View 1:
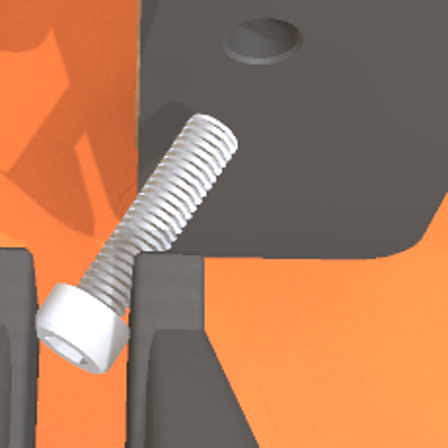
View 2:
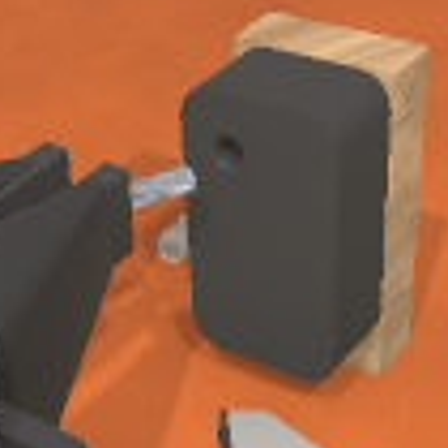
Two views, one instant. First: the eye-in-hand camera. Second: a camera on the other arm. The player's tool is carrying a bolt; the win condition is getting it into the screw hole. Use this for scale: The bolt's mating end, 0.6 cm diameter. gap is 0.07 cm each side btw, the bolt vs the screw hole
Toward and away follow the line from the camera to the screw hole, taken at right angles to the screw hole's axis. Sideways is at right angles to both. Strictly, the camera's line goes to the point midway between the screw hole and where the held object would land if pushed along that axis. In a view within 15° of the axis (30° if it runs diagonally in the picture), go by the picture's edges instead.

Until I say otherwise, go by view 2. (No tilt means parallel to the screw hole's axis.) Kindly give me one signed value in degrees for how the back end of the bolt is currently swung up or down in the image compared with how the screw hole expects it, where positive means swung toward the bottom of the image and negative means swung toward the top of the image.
-20°
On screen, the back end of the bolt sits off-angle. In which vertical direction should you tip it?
Down
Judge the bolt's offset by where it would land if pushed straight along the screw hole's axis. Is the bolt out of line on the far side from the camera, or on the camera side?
On the far side from the camera, 5.5 mm.
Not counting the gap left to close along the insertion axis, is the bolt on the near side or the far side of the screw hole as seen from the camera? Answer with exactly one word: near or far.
far
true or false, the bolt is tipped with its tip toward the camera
true
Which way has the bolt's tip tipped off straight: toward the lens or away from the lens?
Toward the lens, by 25°.
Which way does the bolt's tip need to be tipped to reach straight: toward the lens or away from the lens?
Away from the lens, by 25°.
